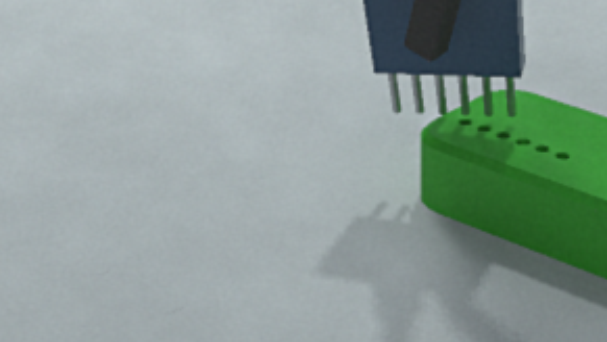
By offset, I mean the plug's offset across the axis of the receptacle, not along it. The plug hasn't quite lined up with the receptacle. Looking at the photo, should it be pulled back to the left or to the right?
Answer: It should be pulled back to the right.
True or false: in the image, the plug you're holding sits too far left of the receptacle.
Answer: True
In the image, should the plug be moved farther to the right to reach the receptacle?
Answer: Yes
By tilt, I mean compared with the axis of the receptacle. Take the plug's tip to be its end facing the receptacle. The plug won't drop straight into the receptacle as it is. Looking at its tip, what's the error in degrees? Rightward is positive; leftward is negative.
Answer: +5.9°
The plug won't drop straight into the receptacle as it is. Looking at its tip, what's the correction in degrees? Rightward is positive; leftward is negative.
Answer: -5.9°
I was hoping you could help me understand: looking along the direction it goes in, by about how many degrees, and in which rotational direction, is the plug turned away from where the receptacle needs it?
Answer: 27.1° counterclockwise
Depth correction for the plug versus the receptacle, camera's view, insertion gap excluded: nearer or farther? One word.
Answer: nearer
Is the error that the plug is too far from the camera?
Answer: Yes
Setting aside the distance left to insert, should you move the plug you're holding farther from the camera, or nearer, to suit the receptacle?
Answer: Nearer
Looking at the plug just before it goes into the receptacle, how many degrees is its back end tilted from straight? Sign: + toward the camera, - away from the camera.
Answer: +9.7°
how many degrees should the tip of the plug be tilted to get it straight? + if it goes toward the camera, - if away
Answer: +9.7°
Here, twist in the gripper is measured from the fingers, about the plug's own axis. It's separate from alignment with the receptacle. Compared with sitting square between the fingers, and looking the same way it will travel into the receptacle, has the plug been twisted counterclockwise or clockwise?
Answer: counterclockwise
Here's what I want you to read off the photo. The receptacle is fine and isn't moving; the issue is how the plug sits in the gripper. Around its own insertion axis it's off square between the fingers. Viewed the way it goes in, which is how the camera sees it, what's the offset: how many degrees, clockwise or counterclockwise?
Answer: 21.8 degrees counterclockwise
